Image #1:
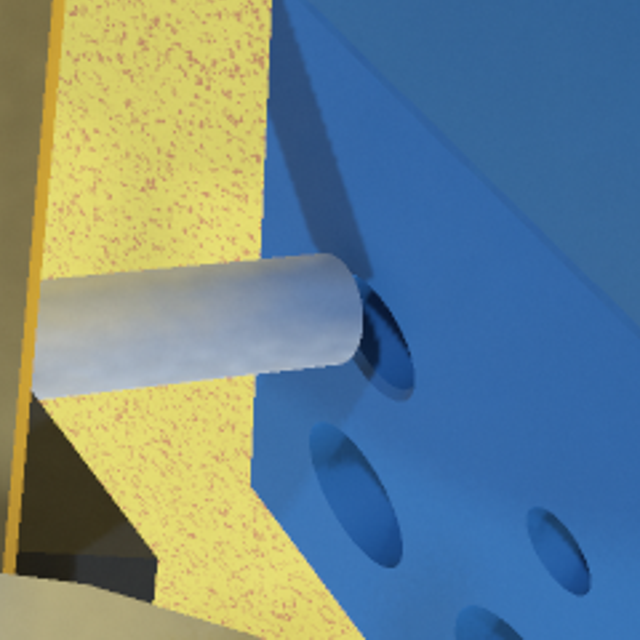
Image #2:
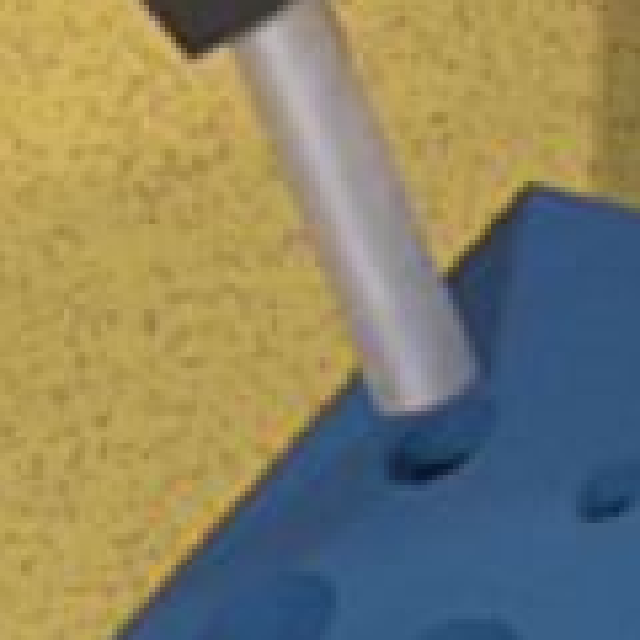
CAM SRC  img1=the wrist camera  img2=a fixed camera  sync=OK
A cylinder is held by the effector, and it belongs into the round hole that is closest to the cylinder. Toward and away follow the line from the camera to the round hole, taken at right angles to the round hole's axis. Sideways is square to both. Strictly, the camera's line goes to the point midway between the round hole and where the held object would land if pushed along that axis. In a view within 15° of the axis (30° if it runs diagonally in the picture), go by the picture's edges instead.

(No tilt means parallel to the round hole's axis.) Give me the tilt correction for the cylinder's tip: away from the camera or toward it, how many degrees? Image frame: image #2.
Away from the camera, 13°
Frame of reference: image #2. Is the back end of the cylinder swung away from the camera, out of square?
Yes
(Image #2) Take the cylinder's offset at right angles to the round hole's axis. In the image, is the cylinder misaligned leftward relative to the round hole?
No
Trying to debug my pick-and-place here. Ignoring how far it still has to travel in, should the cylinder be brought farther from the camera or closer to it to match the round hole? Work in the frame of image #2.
Closer
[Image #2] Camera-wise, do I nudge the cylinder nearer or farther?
nearer
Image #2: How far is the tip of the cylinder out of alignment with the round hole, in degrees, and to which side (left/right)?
15 degrees, left
